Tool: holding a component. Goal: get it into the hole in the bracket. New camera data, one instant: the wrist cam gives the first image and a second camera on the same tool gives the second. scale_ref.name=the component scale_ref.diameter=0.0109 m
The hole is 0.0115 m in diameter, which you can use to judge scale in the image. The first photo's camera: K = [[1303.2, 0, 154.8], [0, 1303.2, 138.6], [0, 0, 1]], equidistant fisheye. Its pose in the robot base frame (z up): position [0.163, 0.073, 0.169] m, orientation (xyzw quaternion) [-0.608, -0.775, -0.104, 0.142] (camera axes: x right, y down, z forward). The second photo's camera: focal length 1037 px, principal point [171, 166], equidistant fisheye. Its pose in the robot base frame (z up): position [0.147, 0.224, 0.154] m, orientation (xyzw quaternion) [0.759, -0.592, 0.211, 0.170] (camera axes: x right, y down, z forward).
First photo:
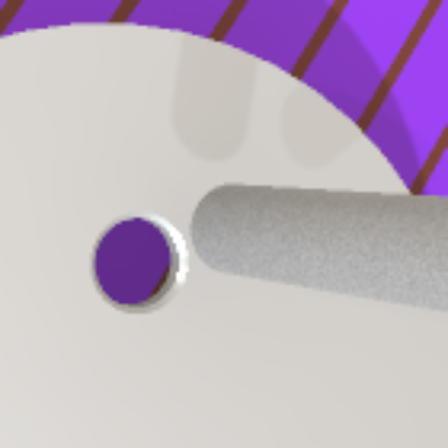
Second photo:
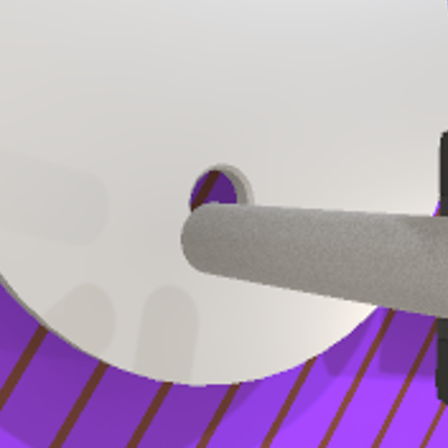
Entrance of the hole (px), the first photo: [139, 263]
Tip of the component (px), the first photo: [230, 228]
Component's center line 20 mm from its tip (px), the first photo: [319, 239]
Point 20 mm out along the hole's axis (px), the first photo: [199, 277]
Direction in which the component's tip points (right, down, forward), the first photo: [-0.44, 0.00, 0.90]
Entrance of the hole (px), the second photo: [222, 203]
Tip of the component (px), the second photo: [213, 238]
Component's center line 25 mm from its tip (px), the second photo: [303, 249]
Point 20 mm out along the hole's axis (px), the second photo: [298, 209]
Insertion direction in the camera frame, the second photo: [-0.52, -0.01, 0.85]
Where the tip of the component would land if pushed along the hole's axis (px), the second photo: [179, 234]
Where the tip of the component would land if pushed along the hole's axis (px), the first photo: [199, 224]

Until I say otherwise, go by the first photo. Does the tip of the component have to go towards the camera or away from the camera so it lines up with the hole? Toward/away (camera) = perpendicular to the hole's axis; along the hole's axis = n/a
Towards

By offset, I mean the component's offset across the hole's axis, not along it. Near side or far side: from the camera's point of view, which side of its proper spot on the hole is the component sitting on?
Far side

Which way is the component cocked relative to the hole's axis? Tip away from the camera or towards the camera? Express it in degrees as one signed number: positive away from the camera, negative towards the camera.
-5.6

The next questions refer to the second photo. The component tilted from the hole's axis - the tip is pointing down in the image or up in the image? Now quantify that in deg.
0.0 degrees
